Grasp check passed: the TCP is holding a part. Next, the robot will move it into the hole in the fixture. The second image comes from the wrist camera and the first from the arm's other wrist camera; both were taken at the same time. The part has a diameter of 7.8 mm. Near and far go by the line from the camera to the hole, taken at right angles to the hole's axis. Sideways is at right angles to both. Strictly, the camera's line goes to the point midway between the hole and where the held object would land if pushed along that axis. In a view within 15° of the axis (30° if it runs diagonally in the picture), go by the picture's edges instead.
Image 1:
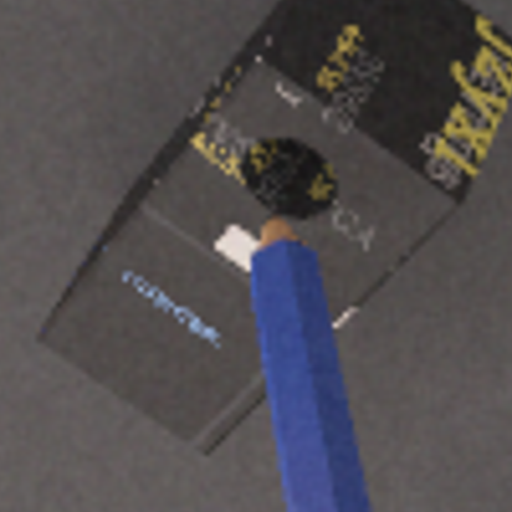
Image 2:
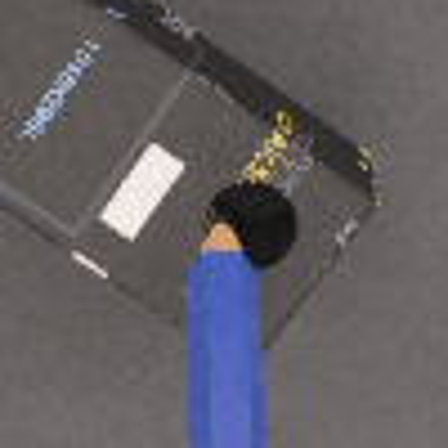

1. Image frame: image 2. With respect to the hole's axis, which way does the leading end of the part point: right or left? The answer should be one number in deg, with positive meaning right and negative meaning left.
-5

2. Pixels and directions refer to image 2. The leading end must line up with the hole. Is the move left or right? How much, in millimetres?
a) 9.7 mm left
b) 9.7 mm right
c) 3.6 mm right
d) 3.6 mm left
c

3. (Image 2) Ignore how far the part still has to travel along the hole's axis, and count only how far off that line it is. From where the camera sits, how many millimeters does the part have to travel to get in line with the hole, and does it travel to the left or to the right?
3.6 mm, to the right

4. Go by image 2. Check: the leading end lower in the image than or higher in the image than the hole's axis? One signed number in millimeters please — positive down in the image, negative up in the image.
-1.3

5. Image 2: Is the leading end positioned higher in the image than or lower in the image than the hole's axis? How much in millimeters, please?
higher, 1.3 mm

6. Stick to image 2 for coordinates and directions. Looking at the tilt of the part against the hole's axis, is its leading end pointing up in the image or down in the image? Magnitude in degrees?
up, 26°

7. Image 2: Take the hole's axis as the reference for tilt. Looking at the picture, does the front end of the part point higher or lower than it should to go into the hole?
higher
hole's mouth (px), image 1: (289, 178)
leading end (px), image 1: (273, 214)
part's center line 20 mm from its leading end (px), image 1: (293, 325)
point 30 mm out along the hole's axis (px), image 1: (188, 363)
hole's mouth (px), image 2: (251, 225)
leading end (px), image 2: (220, 218)
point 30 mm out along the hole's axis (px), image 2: (238, 293)
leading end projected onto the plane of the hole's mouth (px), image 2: (221, 213)
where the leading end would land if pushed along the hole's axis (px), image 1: (279, 202)

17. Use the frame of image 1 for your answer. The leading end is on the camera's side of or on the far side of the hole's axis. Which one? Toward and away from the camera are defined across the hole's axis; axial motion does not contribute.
far side
